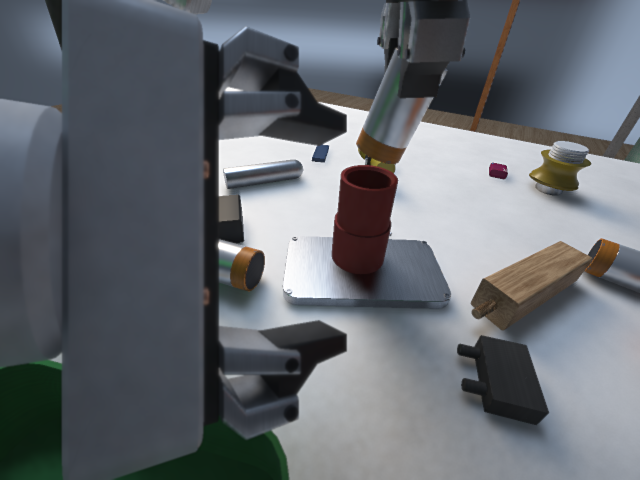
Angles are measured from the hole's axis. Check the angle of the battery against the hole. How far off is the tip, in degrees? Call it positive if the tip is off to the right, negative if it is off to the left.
-16.1°

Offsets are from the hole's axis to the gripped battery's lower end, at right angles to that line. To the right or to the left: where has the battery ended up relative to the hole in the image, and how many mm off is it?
To the right, 3 mm
